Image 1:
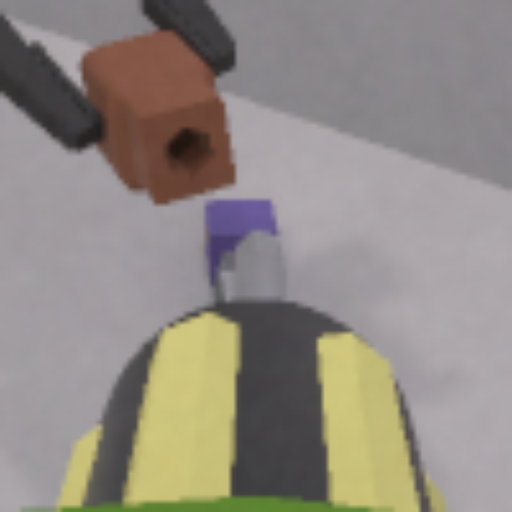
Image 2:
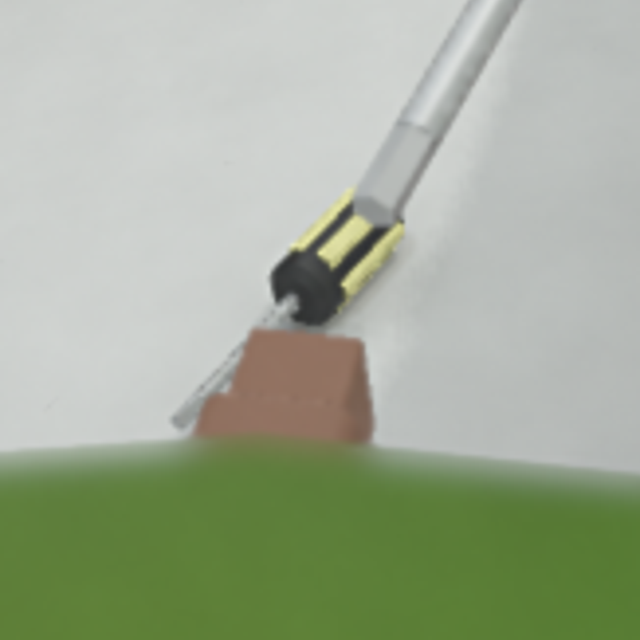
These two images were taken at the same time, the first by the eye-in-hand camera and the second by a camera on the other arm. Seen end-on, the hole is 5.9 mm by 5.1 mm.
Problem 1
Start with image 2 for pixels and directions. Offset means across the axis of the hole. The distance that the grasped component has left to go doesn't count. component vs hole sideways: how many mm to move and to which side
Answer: 1 mm, left
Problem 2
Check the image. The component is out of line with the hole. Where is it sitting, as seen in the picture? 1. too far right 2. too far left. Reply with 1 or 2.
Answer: 1
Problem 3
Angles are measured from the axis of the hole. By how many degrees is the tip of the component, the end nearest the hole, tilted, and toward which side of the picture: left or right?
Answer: 11.8° to the left
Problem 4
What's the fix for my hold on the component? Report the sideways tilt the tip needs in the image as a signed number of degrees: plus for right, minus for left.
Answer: 11.8°
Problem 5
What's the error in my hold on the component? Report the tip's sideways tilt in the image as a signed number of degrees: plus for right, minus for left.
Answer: -11.8°
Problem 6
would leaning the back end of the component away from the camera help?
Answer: yes
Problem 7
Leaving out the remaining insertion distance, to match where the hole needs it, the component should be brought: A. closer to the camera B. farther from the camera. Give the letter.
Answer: A
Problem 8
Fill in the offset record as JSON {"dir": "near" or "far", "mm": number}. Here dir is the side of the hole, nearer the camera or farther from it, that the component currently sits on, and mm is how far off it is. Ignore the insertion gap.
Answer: {"dir": "far", "mm": 2}
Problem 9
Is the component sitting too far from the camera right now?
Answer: Yes
